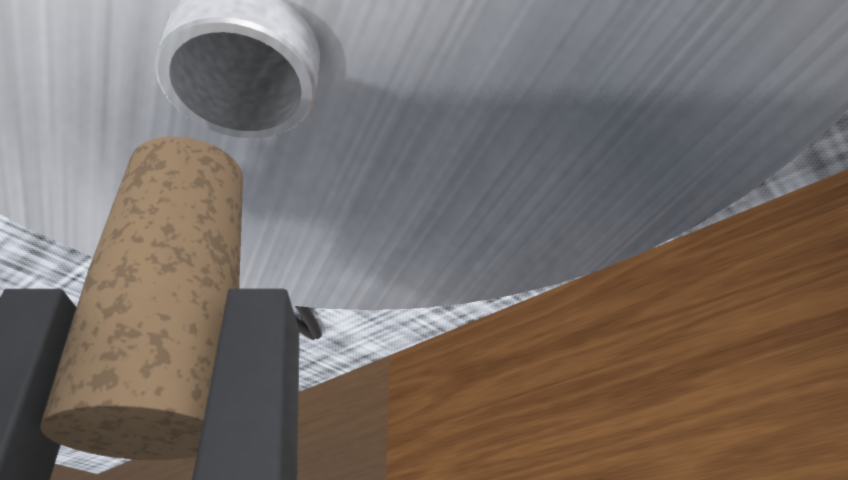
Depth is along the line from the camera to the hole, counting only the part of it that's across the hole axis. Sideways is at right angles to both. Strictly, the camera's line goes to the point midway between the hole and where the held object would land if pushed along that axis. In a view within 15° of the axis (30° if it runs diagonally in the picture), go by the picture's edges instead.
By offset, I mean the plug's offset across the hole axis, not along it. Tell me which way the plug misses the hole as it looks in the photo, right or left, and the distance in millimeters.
Left, 3 millimeters

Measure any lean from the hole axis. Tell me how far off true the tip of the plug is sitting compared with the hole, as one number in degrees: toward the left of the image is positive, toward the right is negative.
3°

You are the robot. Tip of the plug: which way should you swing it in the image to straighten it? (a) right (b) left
a

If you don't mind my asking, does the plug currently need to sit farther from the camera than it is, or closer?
closer

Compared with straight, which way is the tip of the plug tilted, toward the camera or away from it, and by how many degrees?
Toward the camera, 2°
